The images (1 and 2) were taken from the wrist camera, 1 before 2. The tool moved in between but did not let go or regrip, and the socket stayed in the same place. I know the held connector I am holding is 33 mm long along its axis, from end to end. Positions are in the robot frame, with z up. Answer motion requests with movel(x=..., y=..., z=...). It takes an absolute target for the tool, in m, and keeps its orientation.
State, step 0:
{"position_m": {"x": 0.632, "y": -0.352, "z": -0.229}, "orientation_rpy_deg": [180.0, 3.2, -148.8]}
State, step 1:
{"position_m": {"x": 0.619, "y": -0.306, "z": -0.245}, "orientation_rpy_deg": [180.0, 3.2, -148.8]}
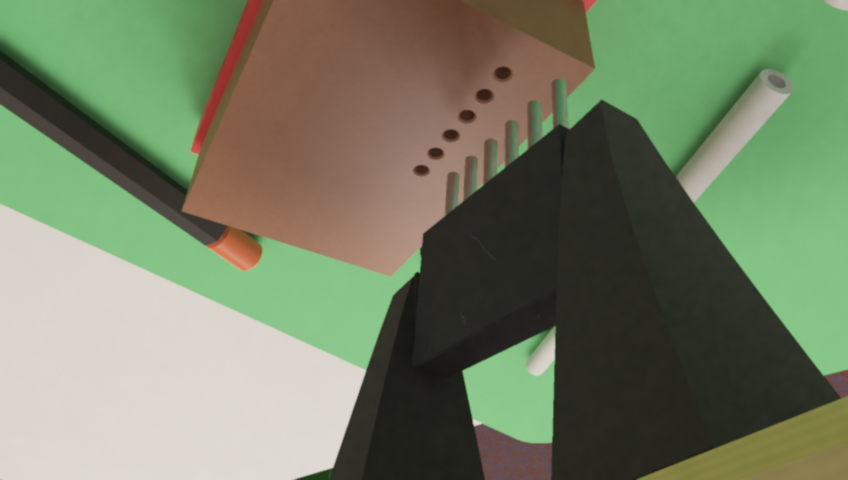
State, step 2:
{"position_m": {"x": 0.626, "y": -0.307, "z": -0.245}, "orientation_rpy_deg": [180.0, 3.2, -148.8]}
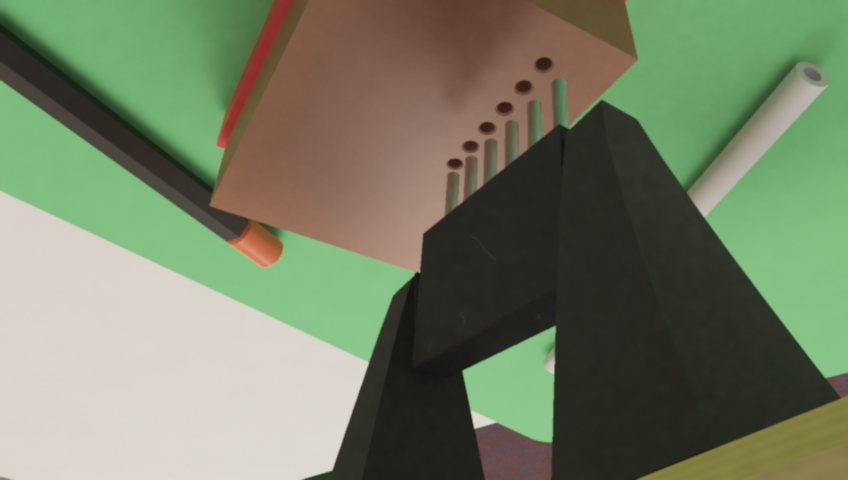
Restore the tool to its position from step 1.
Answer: movel(x=0.619, y=-0.306, z=-0.245)
